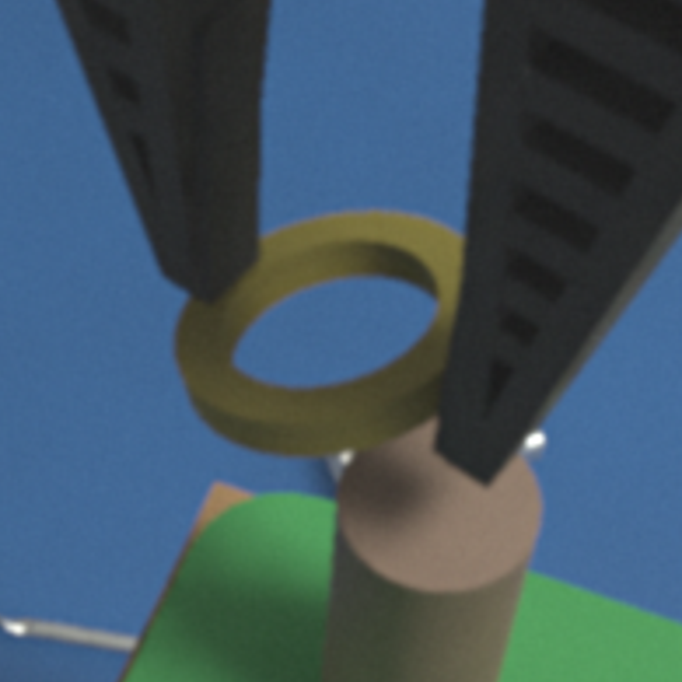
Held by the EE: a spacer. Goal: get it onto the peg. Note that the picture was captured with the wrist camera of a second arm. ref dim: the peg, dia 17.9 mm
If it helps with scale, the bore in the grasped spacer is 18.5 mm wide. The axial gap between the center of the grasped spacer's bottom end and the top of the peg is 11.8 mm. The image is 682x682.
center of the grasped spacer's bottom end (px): [339, 347]
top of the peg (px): [438, 500]
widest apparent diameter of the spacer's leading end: 318 px
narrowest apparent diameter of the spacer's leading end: 200 px
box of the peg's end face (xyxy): [336, 415, 540, 591]
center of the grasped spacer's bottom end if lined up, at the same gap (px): [451, 426]
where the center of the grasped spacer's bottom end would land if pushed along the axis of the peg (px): [333, 425]
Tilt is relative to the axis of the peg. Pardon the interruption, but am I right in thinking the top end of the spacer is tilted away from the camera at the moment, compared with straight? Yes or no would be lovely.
Yes
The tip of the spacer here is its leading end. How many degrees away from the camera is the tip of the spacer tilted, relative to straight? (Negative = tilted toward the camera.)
-12.0°
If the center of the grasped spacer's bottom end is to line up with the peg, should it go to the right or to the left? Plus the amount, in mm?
right, 10.0 mm
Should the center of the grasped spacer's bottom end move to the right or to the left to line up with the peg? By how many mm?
right, 10.0 mm
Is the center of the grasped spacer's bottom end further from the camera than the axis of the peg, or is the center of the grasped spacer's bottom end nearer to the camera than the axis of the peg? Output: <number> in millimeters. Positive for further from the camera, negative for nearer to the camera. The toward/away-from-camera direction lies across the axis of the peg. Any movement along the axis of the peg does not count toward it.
6.5
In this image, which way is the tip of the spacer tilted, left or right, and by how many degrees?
Right, 16.2 degrees
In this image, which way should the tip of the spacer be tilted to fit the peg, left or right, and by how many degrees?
Left, 16.2 degrees
